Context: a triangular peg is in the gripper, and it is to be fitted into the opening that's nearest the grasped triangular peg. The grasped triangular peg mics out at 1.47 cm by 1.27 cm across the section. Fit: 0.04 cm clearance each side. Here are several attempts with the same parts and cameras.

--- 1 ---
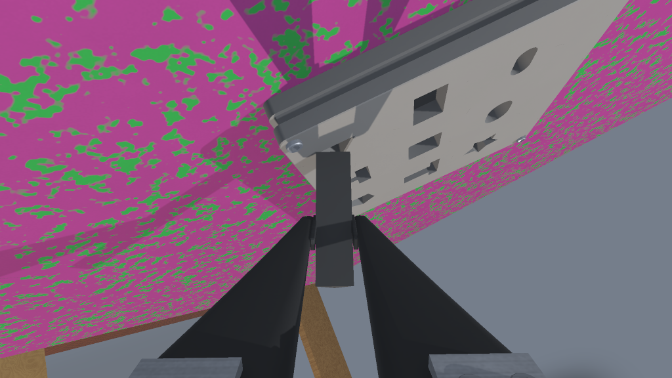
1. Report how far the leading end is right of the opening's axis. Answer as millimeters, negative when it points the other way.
-3.2
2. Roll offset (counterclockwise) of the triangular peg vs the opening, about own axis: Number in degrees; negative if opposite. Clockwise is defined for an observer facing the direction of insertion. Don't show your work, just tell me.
-11.0
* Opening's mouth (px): (338, 149)

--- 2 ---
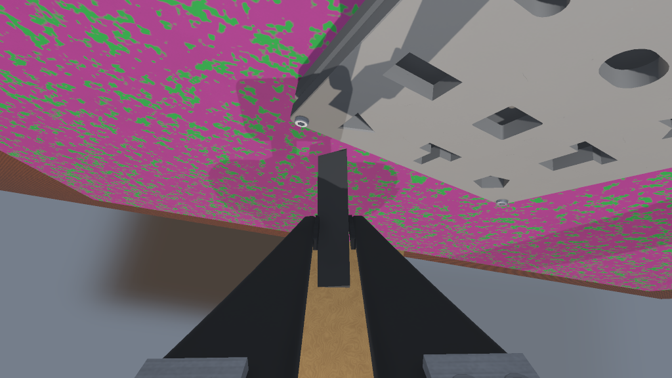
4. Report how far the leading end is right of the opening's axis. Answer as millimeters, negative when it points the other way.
-6.8
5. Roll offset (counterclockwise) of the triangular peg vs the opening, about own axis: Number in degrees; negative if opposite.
-29.9
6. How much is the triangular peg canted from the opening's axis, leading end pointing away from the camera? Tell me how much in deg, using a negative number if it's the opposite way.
-1.0
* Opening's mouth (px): (356, 124)

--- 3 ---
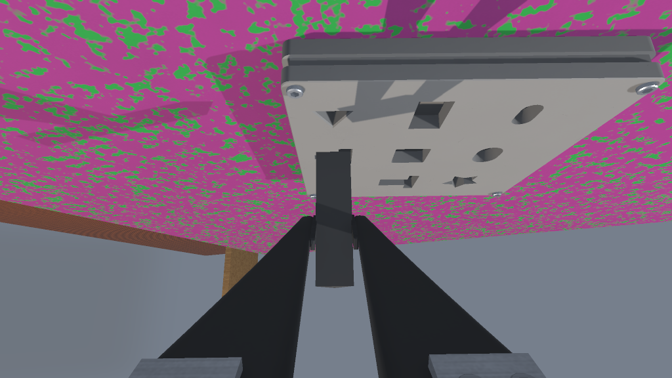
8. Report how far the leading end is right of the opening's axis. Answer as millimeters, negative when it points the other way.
0.0
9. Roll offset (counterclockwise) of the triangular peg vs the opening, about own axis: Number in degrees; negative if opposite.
0.0
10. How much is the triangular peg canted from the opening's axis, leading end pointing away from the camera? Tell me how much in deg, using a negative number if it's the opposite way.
0.0
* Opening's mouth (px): (332, 117)

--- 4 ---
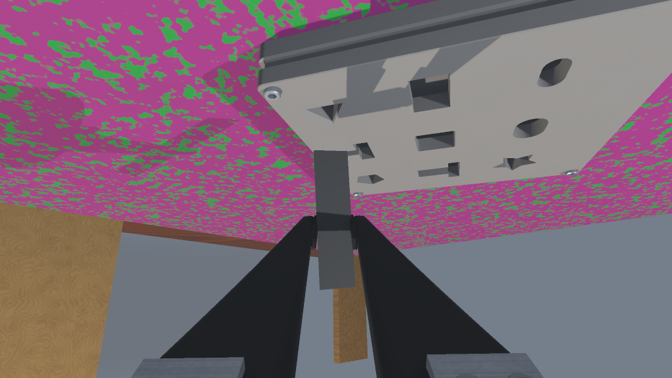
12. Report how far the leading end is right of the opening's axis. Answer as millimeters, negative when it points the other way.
0.8
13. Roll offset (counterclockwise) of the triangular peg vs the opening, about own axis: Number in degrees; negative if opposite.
-33.2
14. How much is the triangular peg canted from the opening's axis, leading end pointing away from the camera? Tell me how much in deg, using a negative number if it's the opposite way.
-8.7
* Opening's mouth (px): (325, 112)

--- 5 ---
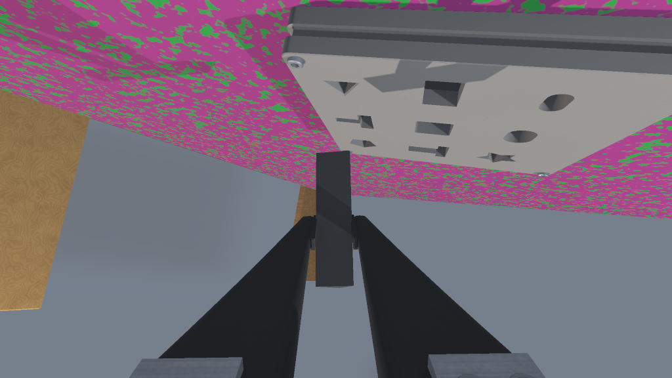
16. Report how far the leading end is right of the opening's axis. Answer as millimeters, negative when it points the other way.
2.2
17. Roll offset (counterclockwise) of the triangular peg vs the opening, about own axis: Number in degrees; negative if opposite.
-0.8
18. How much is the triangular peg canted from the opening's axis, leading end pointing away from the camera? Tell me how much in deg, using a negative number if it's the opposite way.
11.3
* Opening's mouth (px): (340, 86)

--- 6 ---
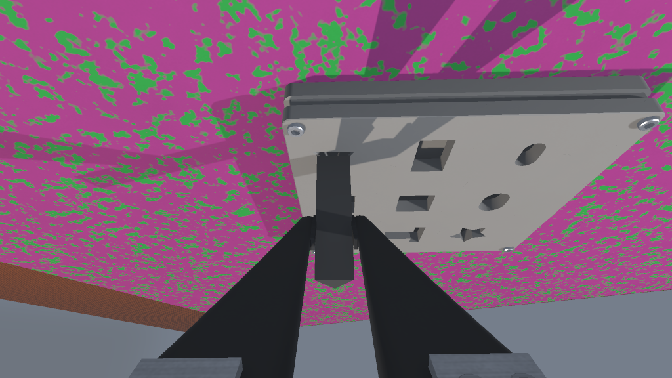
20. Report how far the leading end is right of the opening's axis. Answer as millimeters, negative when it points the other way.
-0.2
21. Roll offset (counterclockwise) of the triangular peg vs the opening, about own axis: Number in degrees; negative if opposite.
0.0
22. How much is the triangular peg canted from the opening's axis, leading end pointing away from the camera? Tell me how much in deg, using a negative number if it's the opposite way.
0.2
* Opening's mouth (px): (333, 158)

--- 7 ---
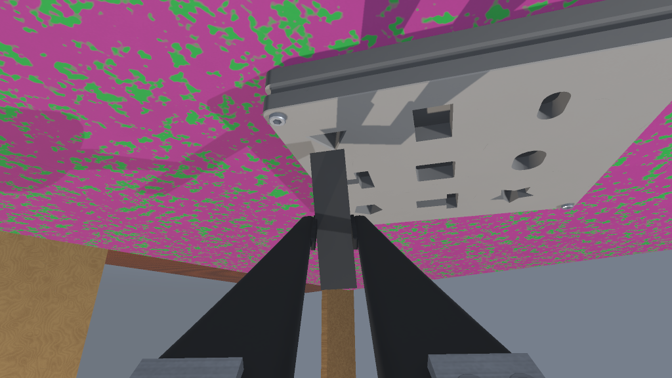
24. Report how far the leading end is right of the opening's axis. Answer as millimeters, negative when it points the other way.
0.0
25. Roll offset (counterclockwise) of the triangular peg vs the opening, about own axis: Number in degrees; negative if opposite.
-2.2
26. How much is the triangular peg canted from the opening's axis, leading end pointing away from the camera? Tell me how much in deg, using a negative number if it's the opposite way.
-17.4
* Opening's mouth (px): (329, 139)

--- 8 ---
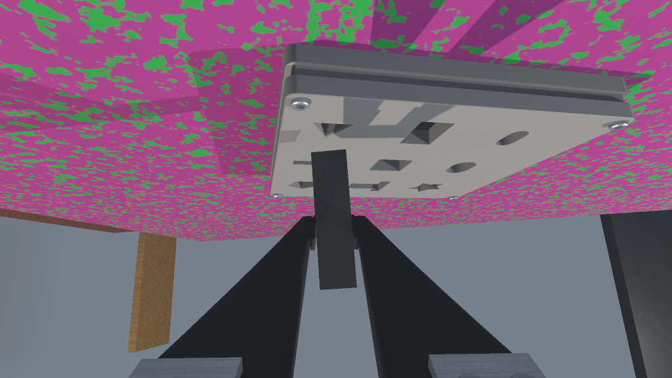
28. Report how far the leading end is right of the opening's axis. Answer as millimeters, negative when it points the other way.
-0.3
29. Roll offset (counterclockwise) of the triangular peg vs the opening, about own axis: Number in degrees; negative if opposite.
17.1
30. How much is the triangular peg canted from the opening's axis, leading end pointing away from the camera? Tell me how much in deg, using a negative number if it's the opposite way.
-5.8
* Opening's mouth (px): (329, 128)
